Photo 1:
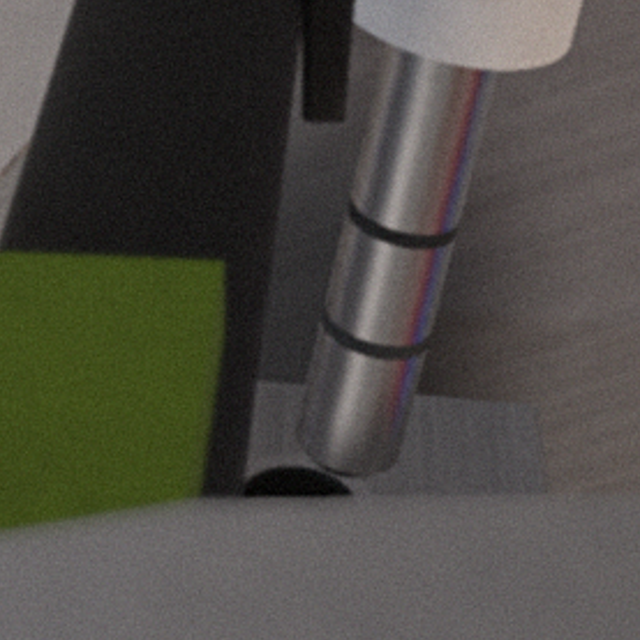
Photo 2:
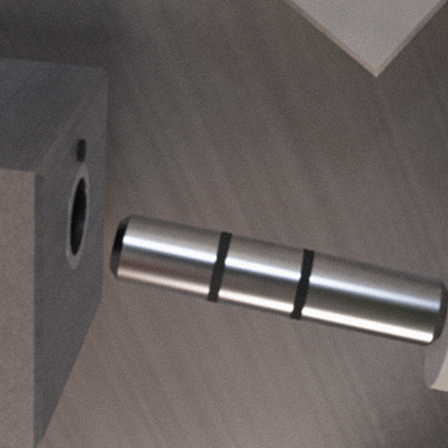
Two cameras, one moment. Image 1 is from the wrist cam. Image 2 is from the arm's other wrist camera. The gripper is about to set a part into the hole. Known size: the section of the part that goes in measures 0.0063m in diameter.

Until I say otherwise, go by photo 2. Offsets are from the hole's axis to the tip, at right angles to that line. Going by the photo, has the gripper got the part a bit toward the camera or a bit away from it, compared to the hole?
A bit away from the camera, 1.3 mm.
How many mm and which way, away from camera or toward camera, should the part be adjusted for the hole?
1.3 mm toward the camera.
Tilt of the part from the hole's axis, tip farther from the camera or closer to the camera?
closer
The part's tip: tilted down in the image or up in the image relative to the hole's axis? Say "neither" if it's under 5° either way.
up
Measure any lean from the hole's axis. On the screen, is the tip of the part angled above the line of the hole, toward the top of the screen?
Yes
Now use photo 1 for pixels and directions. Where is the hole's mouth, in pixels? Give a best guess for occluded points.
(297,500)
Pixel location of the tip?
(343,455)
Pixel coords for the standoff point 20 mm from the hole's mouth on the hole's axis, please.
(321,212)
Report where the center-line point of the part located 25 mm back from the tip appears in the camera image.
(433,91)
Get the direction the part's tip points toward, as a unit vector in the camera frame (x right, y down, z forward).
[-0.15, 0.91, 0.38]
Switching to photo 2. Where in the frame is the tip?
(115,244)
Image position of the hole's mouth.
(78,216)
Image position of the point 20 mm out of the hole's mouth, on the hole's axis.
(303,238)
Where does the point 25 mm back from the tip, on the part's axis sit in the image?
(388,302)
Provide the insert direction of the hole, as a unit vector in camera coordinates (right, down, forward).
[-1.00, -0.09, 0.02]
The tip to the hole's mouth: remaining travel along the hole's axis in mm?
3.4 mm
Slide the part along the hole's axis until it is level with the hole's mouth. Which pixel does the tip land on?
(78,241)
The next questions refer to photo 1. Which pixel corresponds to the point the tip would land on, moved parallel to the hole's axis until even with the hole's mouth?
(339,502)
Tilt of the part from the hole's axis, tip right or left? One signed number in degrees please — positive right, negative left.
-7
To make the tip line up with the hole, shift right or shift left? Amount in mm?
left, 2.5 mm
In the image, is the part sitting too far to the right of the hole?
Yes
